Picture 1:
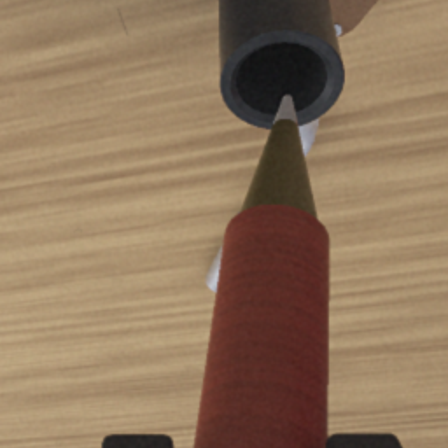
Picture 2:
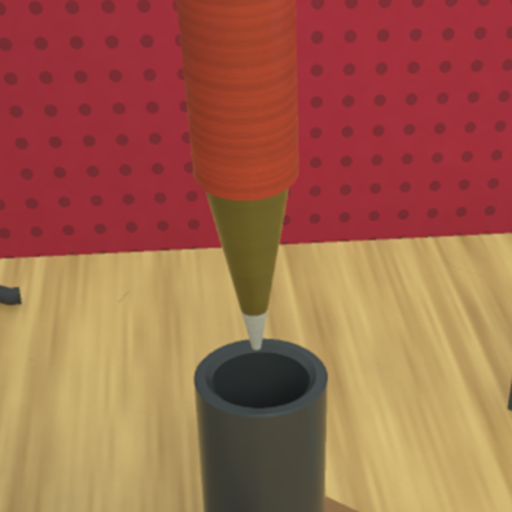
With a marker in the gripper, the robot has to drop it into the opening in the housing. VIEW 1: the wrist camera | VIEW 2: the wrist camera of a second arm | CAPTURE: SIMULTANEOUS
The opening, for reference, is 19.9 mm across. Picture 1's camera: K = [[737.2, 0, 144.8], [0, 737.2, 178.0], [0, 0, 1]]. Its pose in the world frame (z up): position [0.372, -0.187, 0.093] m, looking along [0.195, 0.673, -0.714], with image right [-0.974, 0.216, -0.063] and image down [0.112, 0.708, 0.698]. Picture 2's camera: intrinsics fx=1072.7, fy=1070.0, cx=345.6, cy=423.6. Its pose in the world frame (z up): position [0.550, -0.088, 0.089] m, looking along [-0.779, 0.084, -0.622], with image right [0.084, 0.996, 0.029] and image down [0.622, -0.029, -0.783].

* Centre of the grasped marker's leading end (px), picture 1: (287, 98)
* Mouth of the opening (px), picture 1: (281, 83)
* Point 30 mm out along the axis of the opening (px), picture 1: (292, 179)
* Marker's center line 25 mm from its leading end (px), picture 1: (281, 179)
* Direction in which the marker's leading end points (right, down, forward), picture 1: [0.18, -0.69, 0.70]
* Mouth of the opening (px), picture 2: (261, 374)
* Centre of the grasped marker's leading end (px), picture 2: (256, 346)
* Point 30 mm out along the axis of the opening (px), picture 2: (257, 243)
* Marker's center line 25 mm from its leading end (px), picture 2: (250, 244)
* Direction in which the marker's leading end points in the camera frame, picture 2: [-0.02, 0.70, 0.71]
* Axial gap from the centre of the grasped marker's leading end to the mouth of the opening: 6 mm
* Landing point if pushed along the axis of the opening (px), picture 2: (257, 372)
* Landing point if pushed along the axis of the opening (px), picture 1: (285, 80)

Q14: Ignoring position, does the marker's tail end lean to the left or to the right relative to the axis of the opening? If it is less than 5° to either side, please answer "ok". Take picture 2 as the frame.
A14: ok

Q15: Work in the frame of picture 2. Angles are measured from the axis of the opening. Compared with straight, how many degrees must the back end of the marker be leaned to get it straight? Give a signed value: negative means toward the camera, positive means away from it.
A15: +7°

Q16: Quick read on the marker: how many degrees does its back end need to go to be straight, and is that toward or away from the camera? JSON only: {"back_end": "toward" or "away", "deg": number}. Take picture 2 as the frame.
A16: {"back_end": "away", "deg": 7}

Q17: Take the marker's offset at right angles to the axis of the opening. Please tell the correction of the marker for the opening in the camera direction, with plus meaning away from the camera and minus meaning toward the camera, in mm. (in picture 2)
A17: -1 mm

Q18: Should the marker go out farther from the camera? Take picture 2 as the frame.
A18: No

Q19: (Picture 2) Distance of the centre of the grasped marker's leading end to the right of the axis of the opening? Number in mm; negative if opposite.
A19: -1
